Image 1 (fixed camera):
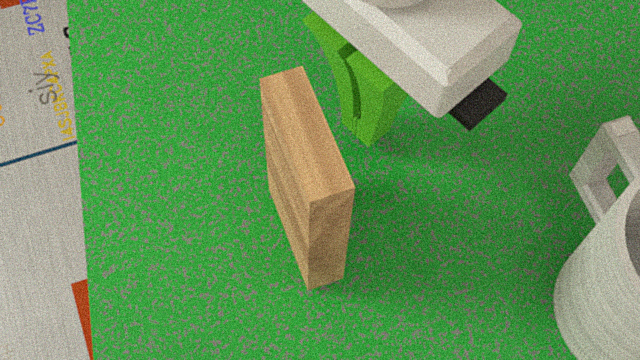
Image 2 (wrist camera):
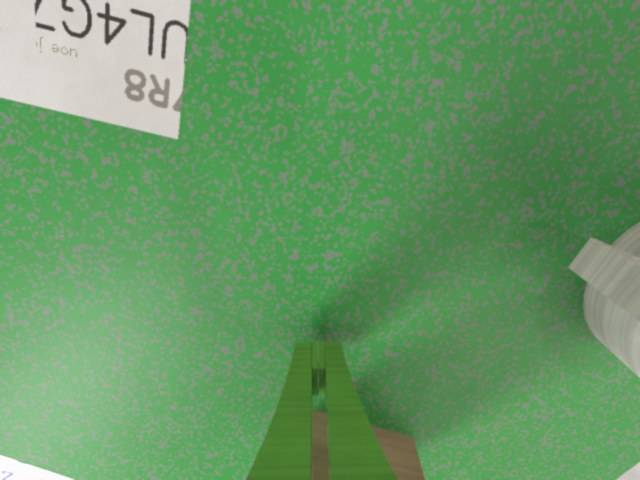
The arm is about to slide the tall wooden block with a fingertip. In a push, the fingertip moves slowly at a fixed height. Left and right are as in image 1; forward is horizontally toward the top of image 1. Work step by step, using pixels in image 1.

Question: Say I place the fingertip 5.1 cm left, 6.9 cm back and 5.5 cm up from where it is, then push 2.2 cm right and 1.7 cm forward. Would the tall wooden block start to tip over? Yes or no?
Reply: Center of mass: (305, 188)
Path: (246, 212) to (304, 172)
The push is 6.2 cm up, and the edge of the base is 1.0 cm past the center of mass.
Tipping takes table friction over about 0.2, and most tables have more.
Answer: Yes
